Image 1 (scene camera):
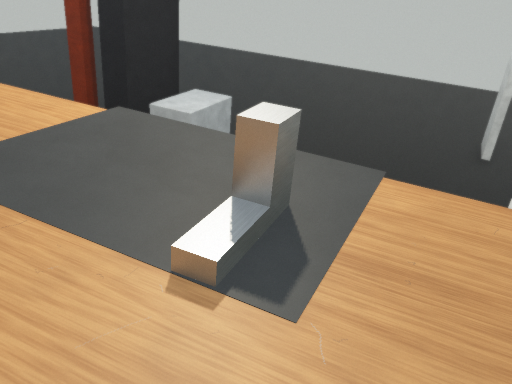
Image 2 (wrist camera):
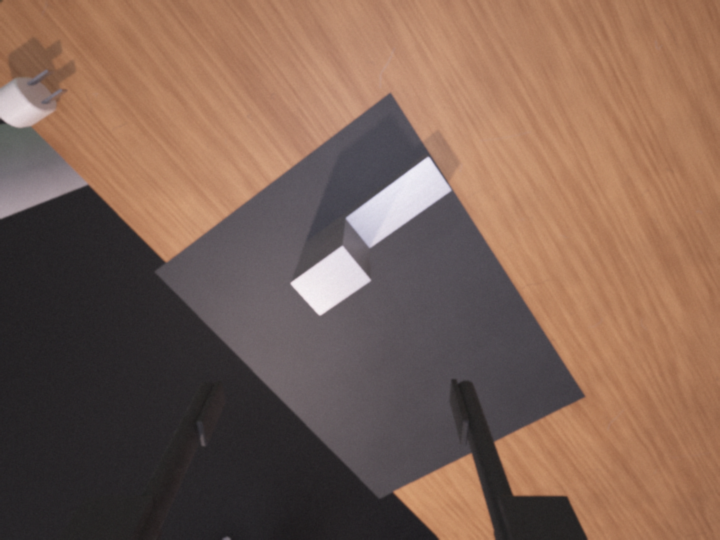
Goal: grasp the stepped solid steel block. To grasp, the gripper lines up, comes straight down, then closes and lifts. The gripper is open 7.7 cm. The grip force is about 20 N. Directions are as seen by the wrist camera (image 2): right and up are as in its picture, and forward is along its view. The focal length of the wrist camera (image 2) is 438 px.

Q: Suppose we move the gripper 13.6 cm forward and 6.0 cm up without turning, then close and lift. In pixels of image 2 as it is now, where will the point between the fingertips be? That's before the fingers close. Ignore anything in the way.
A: [347, 240]

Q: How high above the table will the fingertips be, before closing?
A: 5.1 cm

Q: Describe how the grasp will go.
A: It slips out as the fingers close.

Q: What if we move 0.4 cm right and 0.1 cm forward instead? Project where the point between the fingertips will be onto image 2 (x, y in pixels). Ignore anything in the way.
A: [348, 389]

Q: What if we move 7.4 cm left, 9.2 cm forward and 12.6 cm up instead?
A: [211, 114]

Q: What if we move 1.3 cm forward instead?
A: [338, 380]

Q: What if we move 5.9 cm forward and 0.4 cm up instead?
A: [343, 347]

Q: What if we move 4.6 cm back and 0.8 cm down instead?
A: [326, 478]

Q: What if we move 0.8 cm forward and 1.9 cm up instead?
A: [337, 330]

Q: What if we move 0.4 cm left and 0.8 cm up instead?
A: [324, 367]

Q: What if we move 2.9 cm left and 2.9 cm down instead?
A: [252, 474]
